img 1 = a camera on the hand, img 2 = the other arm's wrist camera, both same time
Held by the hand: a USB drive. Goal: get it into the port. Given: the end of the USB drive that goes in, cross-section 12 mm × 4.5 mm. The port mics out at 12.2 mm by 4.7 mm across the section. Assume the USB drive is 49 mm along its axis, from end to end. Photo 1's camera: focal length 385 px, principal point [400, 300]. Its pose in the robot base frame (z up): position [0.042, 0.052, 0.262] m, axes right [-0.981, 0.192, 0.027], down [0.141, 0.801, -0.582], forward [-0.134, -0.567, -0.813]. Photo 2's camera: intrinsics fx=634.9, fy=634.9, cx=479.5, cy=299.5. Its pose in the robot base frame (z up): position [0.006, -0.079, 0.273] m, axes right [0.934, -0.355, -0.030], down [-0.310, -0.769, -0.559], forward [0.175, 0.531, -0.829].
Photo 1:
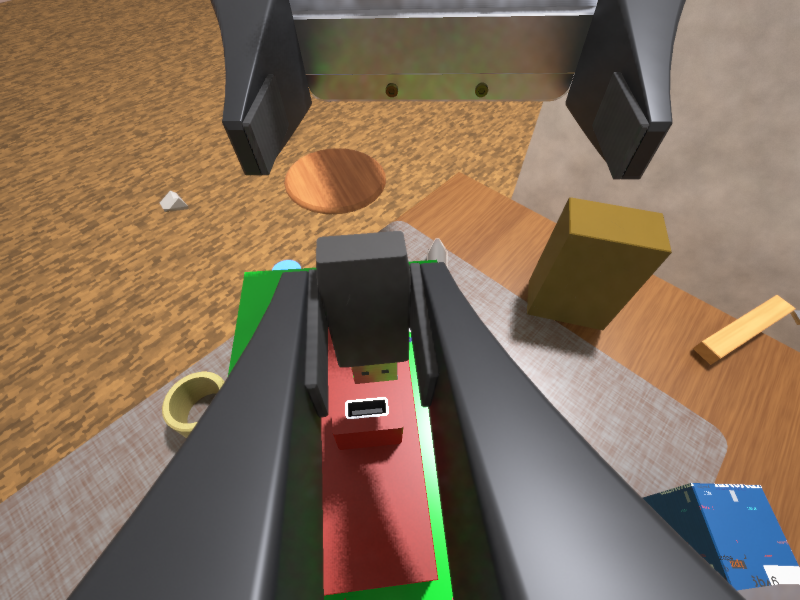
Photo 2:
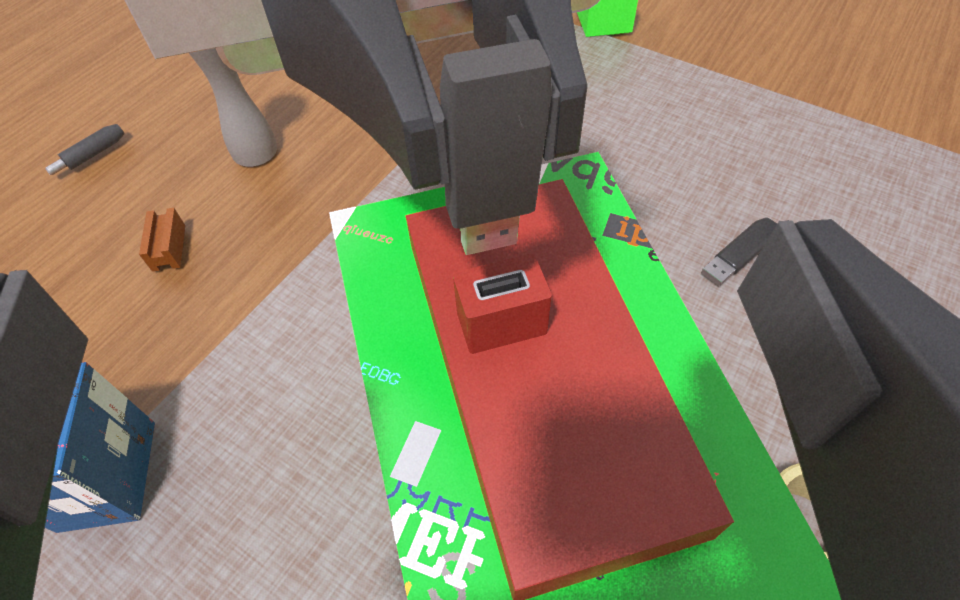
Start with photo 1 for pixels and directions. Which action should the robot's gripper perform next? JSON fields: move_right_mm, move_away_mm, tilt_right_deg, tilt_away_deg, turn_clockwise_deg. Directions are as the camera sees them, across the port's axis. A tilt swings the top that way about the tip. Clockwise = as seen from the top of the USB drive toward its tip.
{"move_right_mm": -3.5, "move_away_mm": -1.7, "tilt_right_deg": 1, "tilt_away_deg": -4, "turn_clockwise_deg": 0}
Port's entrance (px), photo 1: [367, 408]
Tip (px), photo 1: [375, 375]
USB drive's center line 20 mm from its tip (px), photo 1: [371, 335]
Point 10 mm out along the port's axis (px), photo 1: [365, 396]
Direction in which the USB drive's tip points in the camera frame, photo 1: [0.01, 0.63, 0.78]
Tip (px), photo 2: [488, 242]
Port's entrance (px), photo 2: [501, 284]
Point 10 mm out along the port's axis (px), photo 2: [501, 260]
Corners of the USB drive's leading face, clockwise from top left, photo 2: [460, 240], [511, 228], [517, 244], [465, 255]
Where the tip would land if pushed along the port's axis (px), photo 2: [490, 293]
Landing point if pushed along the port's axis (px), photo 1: [377, 401]
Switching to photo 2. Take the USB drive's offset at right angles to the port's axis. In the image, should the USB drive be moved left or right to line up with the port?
Right
